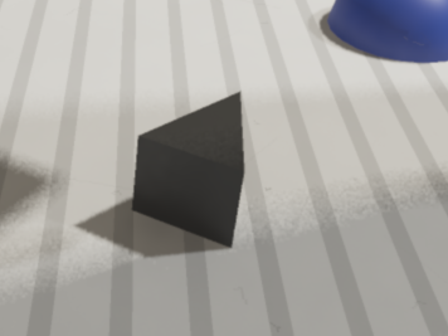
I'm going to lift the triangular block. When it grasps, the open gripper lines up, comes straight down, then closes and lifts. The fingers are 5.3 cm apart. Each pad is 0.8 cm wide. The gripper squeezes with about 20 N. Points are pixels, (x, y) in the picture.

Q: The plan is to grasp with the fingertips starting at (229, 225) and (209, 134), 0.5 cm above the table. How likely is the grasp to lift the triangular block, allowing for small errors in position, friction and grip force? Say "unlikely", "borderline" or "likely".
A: unlikely
